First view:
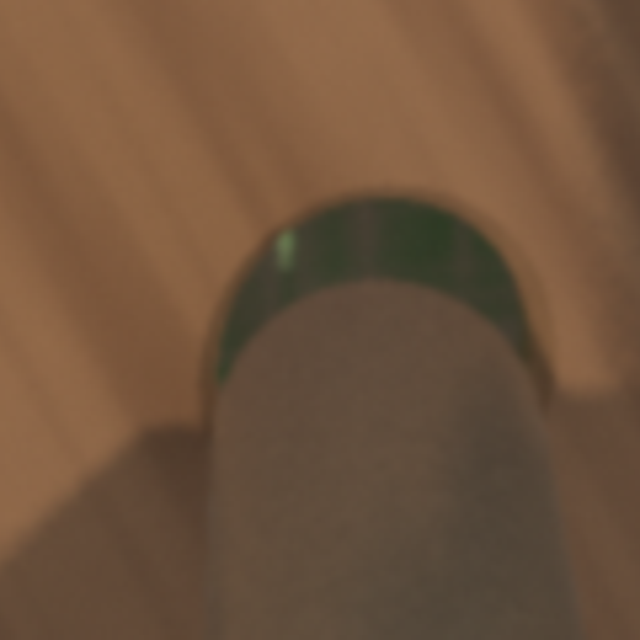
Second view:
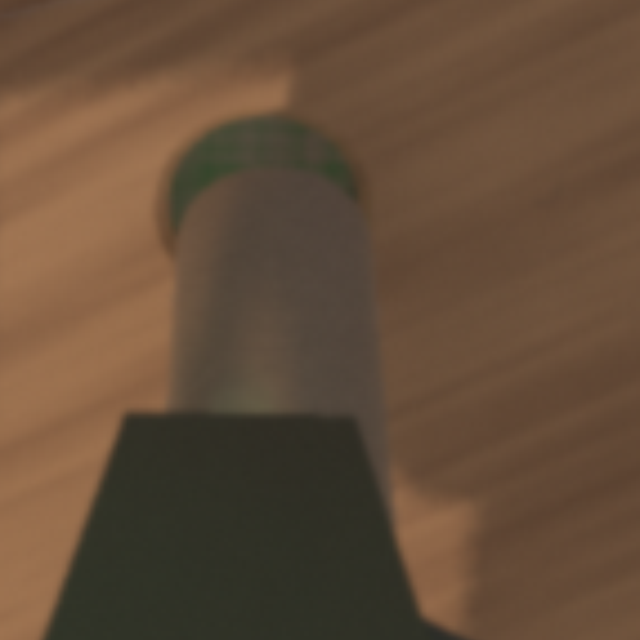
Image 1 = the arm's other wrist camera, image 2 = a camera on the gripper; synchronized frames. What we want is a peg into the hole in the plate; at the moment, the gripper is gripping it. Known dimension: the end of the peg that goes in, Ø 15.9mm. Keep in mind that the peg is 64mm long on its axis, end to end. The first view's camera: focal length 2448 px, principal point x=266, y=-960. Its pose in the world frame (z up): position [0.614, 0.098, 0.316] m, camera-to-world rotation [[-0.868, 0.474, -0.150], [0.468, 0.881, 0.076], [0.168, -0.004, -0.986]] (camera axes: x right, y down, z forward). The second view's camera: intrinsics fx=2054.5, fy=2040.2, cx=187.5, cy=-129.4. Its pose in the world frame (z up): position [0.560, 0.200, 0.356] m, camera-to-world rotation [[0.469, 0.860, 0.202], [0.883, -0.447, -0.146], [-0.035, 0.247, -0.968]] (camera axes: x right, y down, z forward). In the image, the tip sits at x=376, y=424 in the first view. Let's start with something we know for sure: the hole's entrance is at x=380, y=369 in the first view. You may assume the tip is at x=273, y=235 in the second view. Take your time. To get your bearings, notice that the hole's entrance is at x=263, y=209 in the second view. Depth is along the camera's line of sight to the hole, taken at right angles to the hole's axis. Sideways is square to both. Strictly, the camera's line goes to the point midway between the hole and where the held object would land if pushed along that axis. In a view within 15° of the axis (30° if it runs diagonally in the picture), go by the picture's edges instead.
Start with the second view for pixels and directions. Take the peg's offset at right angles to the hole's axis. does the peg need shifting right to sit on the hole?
no
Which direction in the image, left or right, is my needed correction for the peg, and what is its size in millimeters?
Left, 0.9 mm
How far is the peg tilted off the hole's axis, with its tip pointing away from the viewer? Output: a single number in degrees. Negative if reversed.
-10
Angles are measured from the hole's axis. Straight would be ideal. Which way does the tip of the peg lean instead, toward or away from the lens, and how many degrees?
Toward the lens, 10°
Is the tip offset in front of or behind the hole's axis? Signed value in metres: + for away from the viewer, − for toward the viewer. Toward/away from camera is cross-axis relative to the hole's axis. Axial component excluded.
0.0009
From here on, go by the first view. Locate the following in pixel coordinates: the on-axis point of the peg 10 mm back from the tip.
x=386, y=551
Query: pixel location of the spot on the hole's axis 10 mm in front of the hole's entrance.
x=426, y=485
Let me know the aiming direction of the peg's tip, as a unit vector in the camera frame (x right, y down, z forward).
[0.00, 0.00, 1.00]
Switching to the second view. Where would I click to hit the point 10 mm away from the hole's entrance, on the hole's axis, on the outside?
x=263, y=260
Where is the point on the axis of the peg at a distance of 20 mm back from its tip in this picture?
x=275, y=388
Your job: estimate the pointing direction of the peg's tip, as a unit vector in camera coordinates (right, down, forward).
[0.03, -0.41, 0.91]
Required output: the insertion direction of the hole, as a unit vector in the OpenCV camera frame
[0.04, -0.25, 0.97]
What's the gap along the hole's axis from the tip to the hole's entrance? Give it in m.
0.0032 m
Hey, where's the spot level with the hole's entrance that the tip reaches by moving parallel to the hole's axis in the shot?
x=273, y=219
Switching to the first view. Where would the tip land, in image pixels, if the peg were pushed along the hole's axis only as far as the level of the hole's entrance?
x=362, y=388
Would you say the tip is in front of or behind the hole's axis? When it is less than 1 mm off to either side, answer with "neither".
neither
